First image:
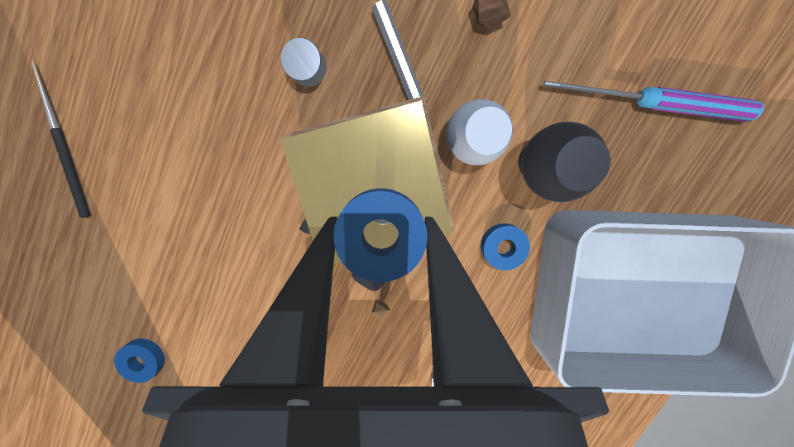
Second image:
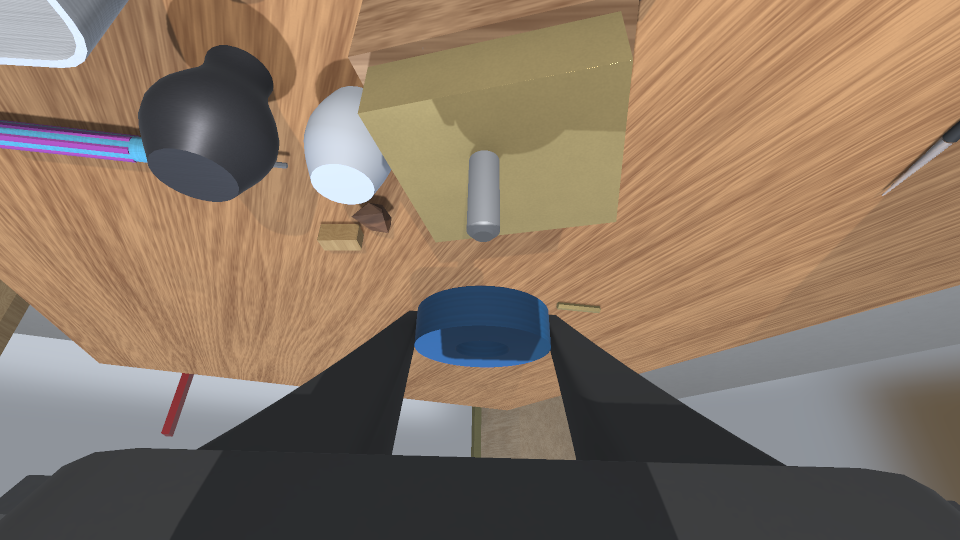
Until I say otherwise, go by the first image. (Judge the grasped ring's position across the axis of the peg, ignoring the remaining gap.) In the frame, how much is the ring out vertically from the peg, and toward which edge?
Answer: 2 mm, toward the bottom edge
